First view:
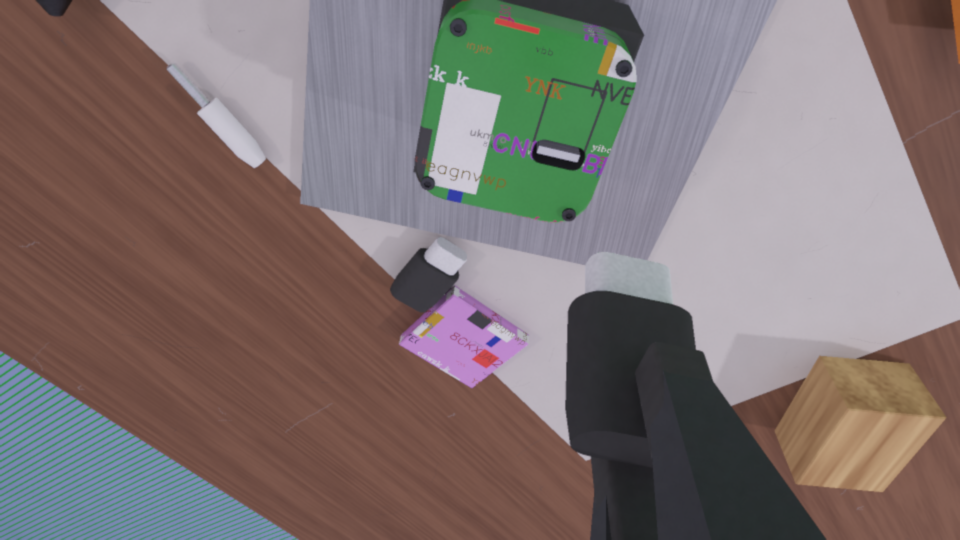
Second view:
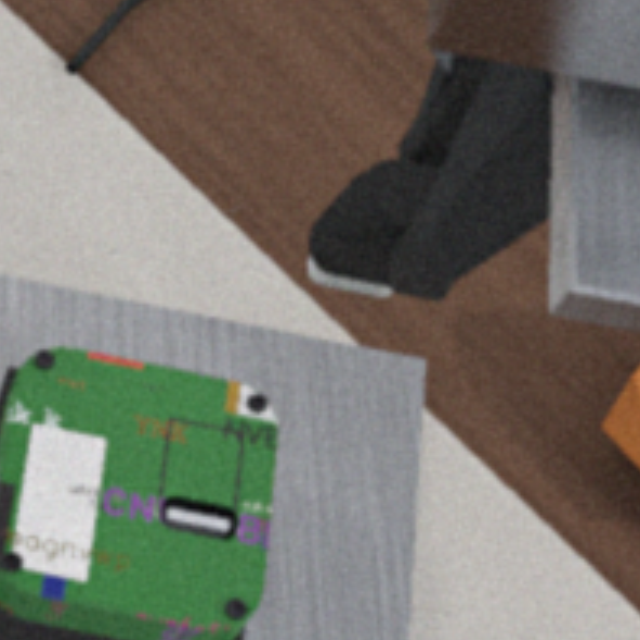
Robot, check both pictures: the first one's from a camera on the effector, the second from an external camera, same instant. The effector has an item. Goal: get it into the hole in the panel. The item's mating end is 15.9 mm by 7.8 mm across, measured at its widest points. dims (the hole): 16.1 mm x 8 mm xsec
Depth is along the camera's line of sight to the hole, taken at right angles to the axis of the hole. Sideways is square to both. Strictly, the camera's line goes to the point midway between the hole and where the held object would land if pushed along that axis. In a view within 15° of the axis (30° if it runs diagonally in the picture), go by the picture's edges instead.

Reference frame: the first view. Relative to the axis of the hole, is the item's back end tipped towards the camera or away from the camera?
away
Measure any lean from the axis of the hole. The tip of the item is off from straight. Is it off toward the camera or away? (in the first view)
toward
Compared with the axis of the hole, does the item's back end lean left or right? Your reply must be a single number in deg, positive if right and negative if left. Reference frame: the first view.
-7
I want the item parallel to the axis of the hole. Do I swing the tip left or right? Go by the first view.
left
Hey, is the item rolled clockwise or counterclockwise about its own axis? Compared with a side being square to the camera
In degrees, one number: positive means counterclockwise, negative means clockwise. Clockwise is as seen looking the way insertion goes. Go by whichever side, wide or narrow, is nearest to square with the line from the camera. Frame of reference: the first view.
-24
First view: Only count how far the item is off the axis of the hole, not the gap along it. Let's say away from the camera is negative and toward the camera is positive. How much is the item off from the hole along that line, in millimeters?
+11.1 mm
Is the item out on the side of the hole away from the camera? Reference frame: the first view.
No
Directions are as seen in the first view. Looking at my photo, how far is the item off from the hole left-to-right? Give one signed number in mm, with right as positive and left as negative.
+11.6 mm
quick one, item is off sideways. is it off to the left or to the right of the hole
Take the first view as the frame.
to the right
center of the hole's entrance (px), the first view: (558, 155)
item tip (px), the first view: (627, 269)
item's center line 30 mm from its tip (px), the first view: (634, 416)
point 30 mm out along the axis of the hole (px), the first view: (563, 208)
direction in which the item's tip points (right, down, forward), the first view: [0.11, -0.79, 0.60]
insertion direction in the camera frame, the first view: [0.06, -0.61, 0.79]
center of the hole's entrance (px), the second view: (199, 517)
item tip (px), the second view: (353, 270)
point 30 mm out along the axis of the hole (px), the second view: (241, 451)
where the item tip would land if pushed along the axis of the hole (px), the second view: (232, 460)
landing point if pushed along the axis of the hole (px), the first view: (592, 113)
